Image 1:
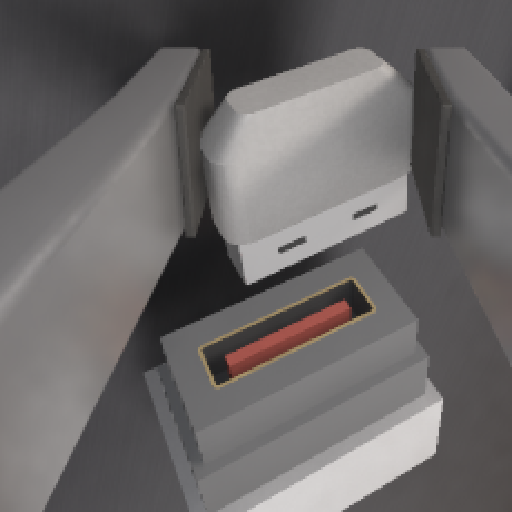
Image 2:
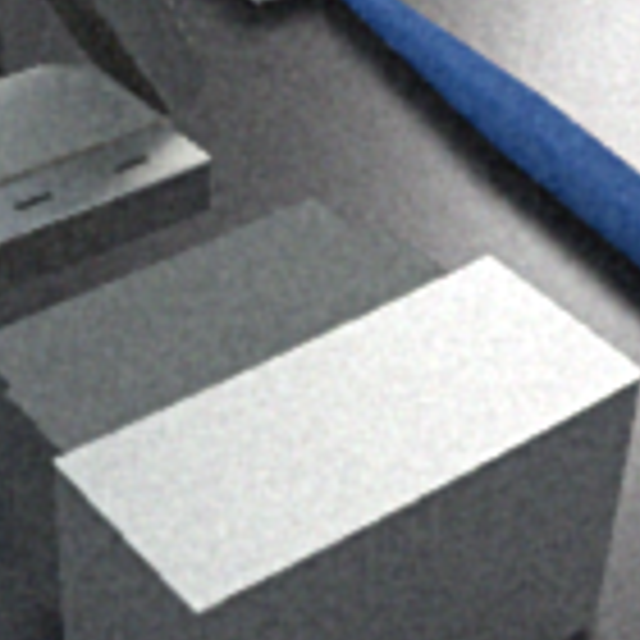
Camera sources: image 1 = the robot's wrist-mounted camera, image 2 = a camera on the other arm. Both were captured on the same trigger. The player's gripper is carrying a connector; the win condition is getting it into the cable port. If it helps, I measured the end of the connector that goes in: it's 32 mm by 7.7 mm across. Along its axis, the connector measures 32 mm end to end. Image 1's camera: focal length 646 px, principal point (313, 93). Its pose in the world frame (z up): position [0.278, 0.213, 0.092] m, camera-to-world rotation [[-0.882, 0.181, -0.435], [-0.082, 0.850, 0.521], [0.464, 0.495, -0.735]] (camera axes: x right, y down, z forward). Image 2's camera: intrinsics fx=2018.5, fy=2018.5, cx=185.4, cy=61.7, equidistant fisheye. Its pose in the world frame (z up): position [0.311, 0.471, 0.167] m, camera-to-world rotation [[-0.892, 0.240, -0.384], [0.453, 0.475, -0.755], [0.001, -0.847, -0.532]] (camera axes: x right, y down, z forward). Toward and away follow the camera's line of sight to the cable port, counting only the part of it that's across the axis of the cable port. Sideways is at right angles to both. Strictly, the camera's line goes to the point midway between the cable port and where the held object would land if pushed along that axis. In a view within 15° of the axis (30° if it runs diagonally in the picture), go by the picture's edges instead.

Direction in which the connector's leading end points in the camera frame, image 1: [0.07, 0.83, 0.55]
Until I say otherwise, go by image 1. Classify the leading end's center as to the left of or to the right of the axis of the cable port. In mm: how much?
6.9 mm right
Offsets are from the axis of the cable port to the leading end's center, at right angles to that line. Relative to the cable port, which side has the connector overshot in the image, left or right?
Right
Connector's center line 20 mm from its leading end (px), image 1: (312, 144)
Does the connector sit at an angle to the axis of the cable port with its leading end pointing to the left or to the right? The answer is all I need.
Right
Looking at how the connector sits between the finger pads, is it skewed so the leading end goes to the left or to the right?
Right
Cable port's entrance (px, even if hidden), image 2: (149, 339)
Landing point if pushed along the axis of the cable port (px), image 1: (323, 308)
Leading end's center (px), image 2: (105, 226)
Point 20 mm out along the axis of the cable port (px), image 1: (282, 258)
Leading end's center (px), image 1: (320, 233)
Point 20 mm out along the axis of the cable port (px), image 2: (54, 249)
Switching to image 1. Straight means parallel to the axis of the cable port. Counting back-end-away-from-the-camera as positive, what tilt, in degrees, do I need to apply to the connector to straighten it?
-2 degrees
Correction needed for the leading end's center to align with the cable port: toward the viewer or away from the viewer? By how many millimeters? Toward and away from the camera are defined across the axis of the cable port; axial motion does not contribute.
3.9 mm toward
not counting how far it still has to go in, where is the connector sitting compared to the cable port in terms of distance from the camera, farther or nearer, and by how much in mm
farther, 3.9 mm
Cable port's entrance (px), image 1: (289, 328)
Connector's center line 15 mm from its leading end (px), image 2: (39, 171)
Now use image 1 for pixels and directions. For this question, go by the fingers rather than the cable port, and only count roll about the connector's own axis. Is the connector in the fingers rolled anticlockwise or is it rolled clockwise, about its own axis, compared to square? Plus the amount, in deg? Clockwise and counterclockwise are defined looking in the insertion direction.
29° anticlockwise
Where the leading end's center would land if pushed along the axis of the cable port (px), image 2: (207, 319)
